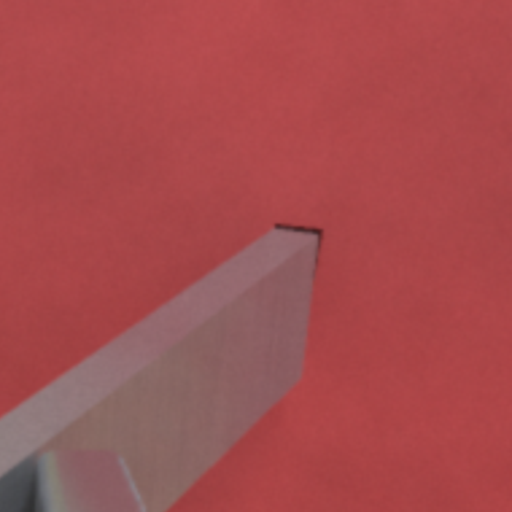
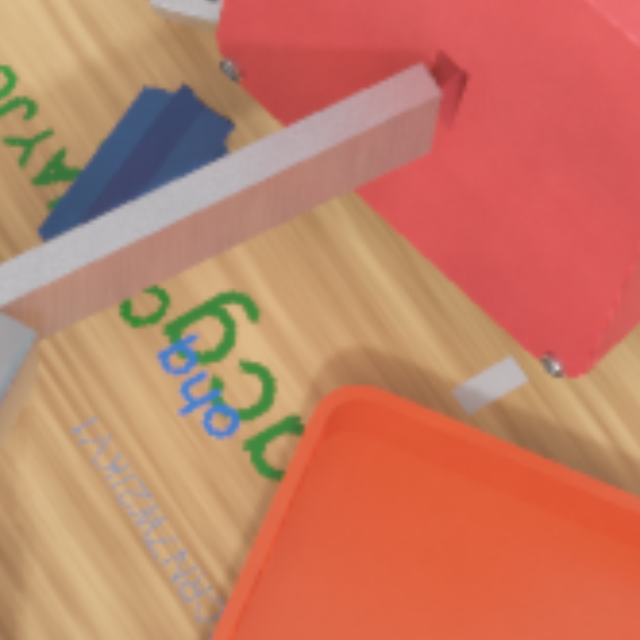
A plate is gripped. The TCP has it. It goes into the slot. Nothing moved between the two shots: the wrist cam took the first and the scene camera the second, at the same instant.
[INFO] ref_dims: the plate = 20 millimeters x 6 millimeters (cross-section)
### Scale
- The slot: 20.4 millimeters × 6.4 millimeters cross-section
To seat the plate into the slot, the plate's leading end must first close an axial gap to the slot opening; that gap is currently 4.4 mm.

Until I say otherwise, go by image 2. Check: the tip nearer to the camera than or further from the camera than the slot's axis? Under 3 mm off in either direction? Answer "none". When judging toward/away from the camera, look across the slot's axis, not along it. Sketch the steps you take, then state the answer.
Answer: Image 2: tip at [427, 107], slot at [444, 90]
Image 1: tip at [288, 303], slot at [286, 298]
Let g be the gap along the axis, d the offset away from image 2's camera, and s the offset downward in image 2
s ≈ 0.2 mm
In image 2 it looks 3.7 mm out along the axis: 0.92 g + 0.4 d = 3.7
In image 1 it looks 0.6 mm out along the axis: 0.3 g + 0.93 d + 0.22 s = 0.6
Solving: g = 4.4 mm, d = -0.8 mm
So: none
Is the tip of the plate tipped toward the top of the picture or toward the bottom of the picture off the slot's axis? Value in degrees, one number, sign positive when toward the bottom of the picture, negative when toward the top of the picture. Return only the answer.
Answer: +16
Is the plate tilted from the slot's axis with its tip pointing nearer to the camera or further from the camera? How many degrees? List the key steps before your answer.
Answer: If it were straight, the plate would be seen about 67° from end-on
It's seen about 73° from end-on
Its rear end leans 73 - 67 = 6° further from the camera, so its tip points nearer to the camera
So: nearer, 6°
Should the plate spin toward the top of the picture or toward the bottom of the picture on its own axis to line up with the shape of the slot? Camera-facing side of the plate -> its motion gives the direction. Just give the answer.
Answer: down
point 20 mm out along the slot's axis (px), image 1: [279, 347]
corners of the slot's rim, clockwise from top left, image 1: [274, 223], [323, 229], [298, 370], [252, 364]
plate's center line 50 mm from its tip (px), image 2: [141, 244]
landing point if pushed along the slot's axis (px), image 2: [447, 89]
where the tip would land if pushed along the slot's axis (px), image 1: [290, 293]
